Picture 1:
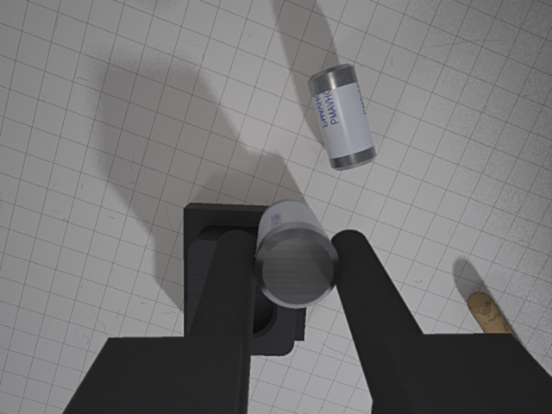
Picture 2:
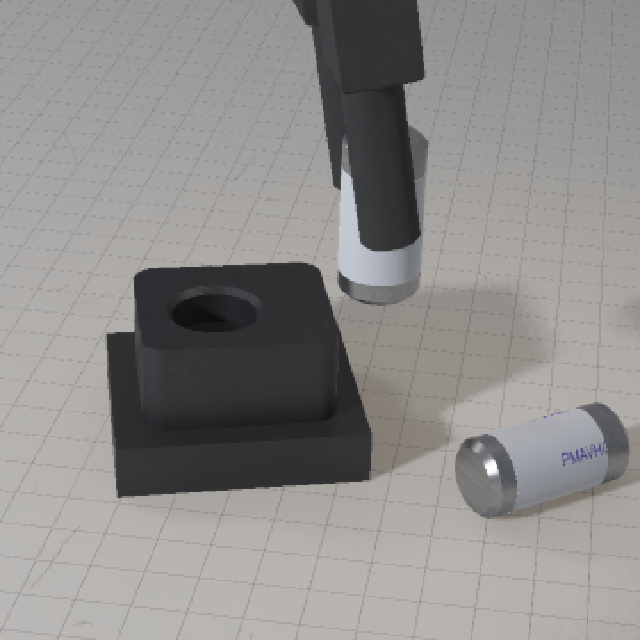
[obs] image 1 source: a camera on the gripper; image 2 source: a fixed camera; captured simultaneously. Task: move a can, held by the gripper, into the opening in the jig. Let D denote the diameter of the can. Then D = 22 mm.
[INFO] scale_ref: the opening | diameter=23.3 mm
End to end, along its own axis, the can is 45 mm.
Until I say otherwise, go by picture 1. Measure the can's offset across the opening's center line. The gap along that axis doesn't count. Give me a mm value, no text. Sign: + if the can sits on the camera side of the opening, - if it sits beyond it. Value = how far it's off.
41.8
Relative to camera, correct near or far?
Far
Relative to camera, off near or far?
Near
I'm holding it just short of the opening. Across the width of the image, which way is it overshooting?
To the right.
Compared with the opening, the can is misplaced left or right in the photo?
Right
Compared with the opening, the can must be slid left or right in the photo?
Left
